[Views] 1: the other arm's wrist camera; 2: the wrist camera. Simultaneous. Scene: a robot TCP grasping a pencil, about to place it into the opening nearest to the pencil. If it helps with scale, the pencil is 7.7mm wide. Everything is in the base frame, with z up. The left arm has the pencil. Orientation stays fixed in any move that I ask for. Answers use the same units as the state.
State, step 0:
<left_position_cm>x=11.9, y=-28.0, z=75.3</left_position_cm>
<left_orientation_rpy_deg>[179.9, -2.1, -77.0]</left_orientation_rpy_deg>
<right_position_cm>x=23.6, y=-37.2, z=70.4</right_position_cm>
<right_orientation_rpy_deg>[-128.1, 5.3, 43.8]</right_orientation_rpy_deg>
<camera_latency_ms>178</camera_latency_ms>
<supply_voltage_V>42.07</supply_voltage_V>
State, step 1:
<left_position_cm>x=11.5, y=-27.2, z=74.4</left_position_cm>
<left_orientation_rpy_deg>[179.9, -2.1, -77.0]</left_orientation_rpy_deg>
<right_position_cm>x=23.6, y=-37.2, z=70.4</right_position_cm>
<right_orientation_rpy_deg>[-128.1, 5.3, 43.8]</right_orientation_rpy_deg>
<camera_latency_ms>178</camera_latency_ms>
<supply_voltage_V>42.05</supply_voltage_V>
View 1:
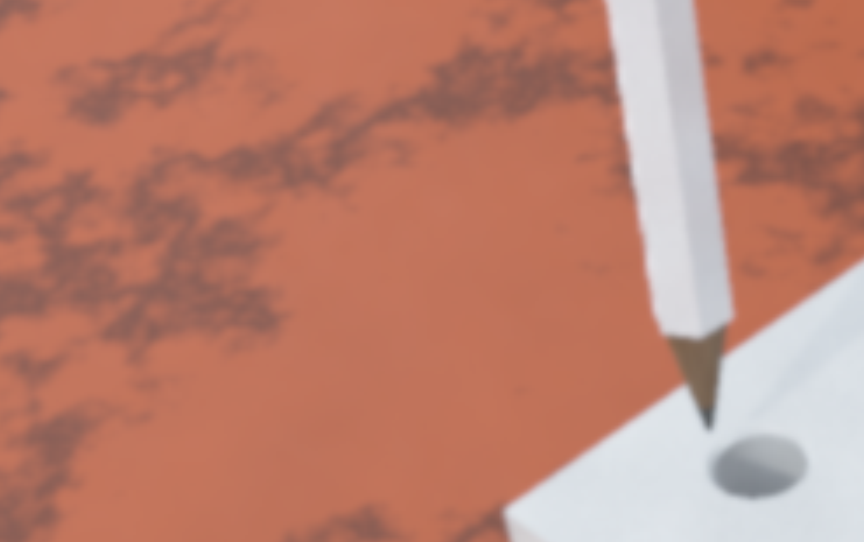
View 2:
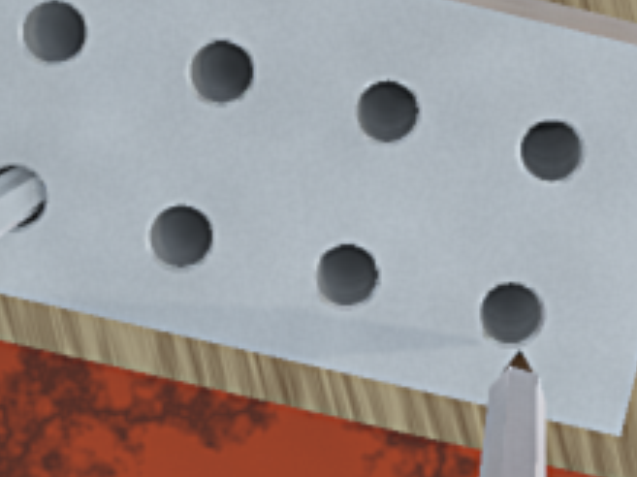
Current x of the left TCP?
11.5
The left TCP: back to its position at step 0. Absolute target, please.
x=11.9, y=-28.0, z=75.3
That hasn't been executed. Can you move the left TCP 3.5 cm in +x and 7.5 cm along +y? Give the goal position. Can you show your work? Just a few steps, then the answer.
Now at x=11.5, y=-27.2, z=74.4
Move by x=3.5, y=7.5, z=0.0
x: 11.5 + 3.5 = 15.0
y: -27.2 + 7.5 = -19.7
z: 74.4 + 0.0 = 74.4
=> x=15.0, y=-19.7, z=74.4
